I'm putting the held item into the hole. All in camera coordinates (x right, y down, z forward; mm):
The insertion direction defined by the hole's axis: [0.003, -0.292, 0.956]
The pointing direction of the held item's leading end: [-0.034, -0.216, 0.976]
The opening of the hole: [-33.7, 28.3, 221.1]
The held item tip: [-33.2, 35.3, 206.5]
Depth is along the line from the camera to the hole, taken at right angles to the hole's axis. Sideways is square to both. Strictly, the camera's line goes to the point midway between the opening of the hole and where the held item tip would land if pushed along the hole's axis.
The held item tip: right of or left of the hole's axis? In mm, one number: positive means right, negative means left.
+1.4
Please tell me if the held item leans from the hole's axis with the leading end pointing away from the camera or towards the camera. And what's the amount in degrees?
5° away
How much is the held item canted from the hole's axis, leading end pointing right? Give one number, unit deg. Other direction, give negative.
0
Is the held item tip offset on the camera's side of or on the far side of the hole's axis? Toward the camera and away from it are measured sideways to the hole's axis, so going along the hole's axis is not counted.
far side
